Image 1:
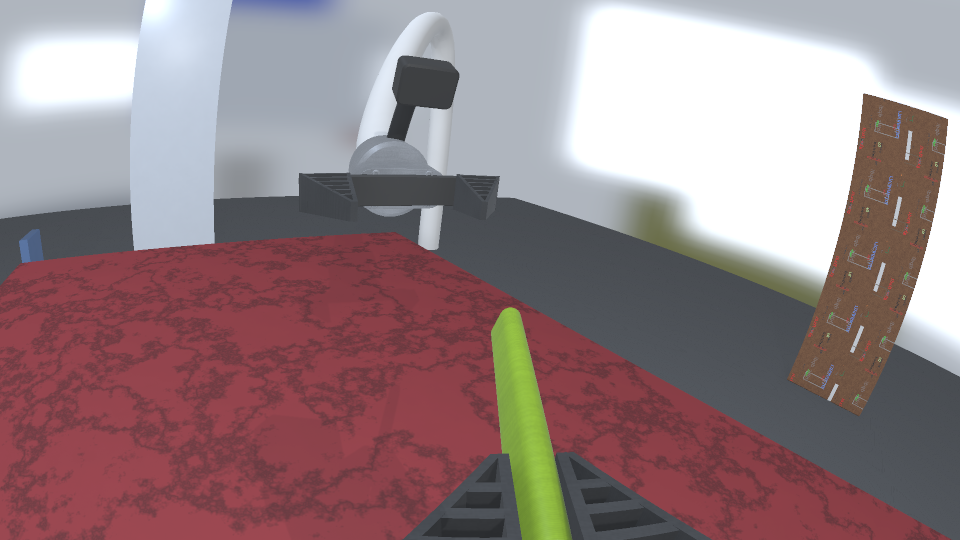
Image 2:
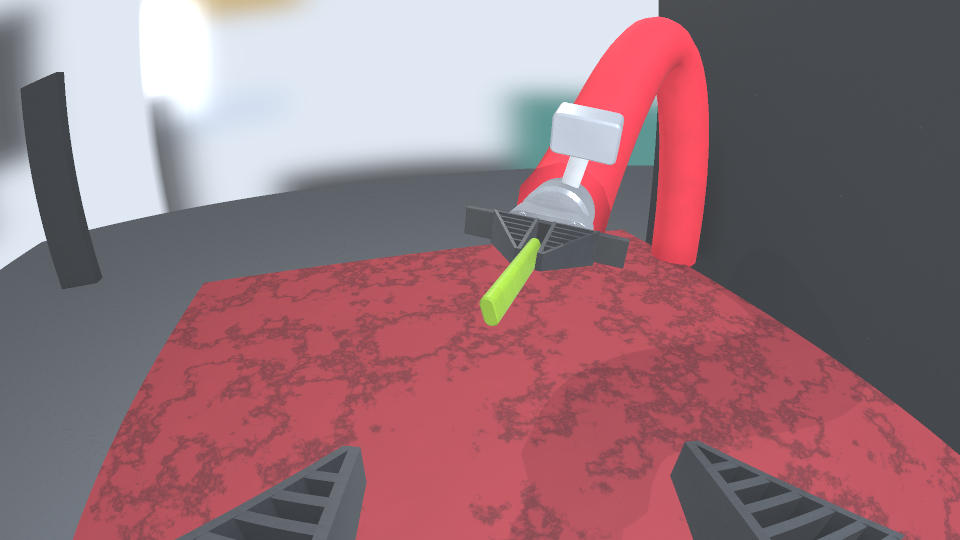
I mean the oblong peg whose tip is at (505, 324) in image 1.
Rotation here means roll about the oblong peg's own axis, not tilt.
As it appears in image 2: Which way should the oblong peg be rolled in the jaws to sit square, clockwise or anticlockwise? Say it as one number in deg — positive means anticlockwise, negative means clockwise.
-22
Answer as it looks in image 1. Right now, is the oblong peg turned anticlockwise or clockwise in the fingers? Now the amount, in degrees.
22° clockwise
